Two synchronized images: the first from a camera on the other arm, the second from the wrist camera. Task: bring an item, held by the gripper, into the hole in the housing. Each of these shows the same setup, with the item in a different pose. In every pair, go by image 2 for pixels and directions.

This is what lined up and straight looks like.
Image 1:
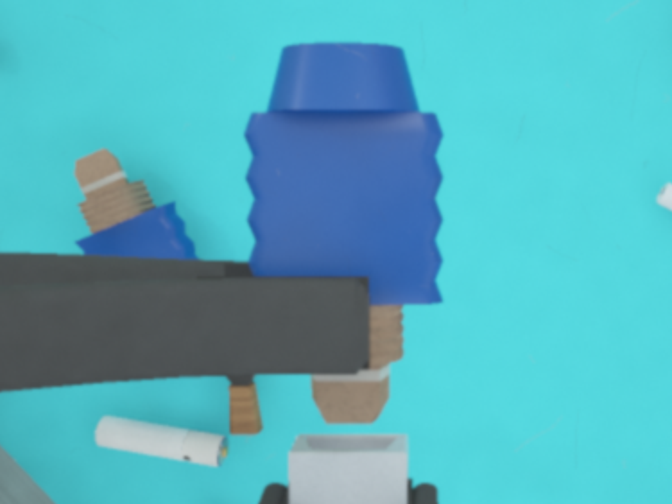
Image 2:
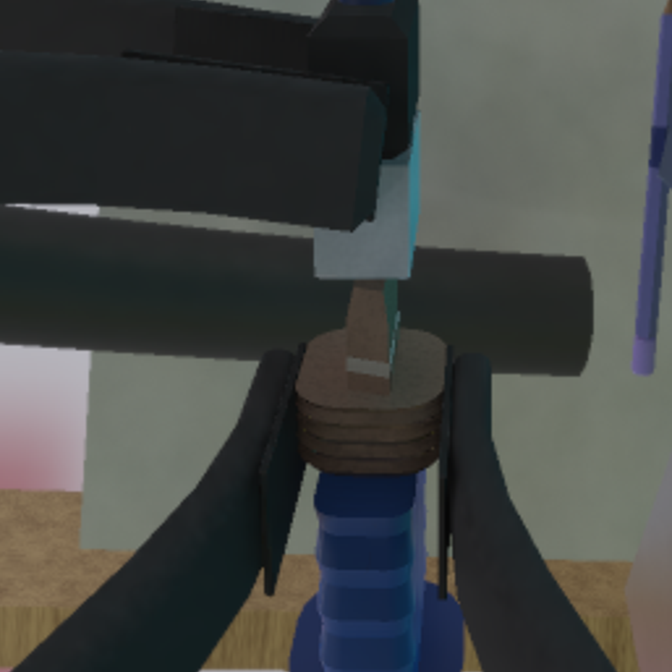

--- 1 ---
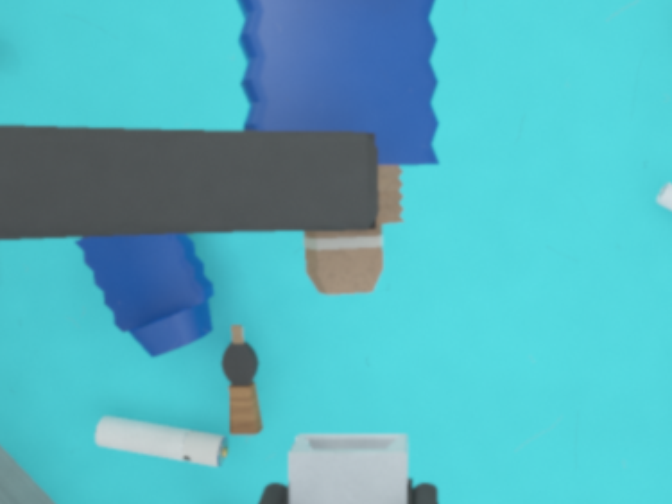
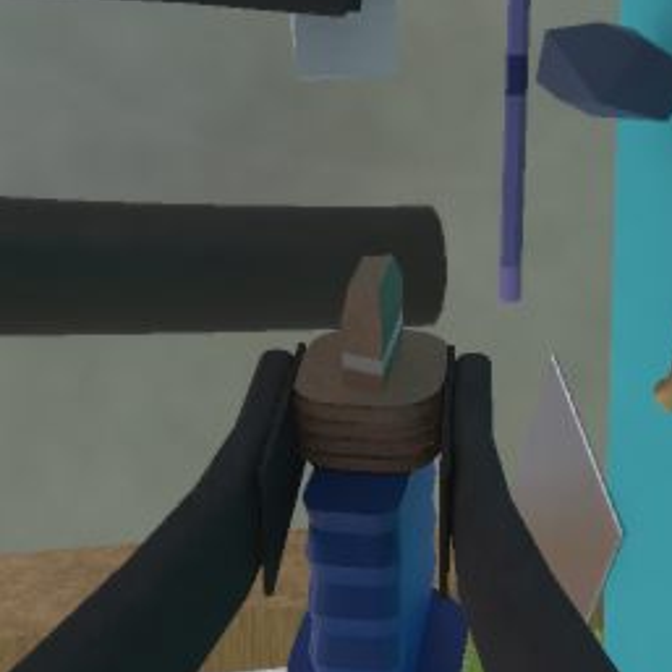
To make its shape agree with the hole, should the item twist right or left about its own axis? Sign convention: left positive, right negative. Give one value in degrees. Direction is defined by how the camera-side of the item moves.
-15.9

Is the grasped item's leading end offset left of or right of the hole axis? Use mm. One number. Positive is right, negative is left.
3.0

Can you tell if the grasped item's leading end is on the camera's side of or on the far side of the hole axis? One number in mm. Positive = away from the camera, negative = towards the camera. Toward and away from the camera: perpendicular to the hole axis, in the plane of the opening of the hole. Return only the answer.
0.0
